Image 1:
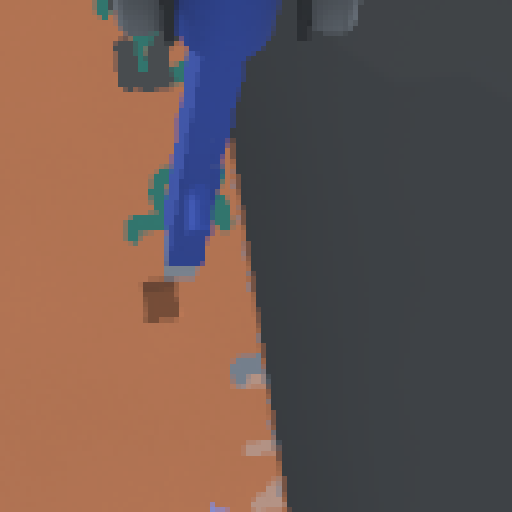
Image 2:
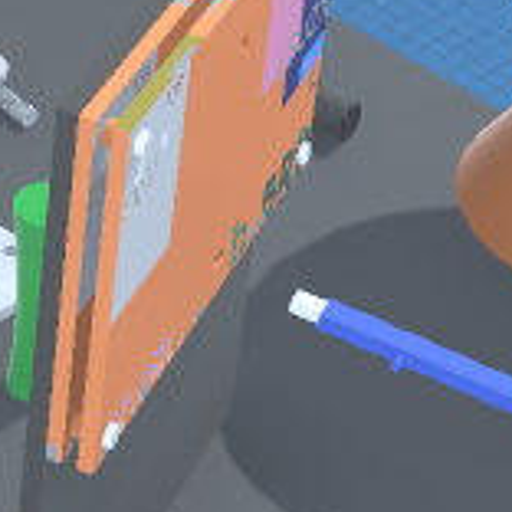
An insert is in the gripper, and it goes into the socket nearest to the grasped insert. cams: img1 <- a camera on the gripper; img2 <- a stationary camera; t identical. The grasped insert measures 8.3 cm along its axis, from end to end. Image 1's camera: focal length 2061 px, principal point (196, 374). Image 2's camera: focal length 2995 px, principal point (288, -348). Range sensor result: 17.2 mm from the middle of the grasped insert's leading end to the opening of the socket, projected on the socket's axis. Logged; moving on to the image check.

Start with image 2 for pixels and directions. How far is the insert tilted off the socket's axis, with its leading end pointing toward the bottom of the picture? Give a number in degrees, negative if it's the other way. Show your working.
Leading end at (293, 300)
30 mm back along its center line: (433, 360)
If it were straight, that would be at (436, 348)
The difference has a component of 12.7 px toward the bottom of the picture
At about 5.24 px/mm, that's 12.7 / 5.24 = 2.4 mm
Its rear end leans asin(2.4 / 30) = 5° that way, so its leading end points toward the top of the picture
Answer: -5

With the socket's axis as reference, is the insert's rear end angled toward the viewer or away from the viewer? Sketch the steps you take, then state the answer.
If it were straight, the insert would be seen about 77° from end-on
It's seen about 81° from end-on
Its rear end leans 81 - 77 = 4° away from the viewer, so its leading end points toward the viewer
Answer: Away
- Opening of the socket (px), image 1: (161, 300)
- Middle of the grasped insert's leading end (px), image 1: (179, 260)
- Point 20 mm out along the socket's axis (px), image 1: (152, 228)
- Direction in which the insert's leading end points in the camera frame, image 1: [-0.08, 0.32, 0.94]
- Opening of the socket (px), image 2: (219, 257)
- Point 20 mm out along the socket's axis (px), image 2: (312, 288)
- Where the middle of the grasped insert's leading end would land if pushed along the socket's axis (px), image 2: (213, 273)
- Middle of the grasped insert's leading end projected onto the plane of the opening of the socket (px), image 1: (185, 319)

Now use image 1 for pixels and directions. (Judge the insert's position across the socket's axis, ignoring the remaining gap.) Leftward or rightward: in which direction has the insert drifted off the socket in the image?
Rightward

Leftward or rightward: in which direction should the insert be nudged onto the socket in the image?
Leftward
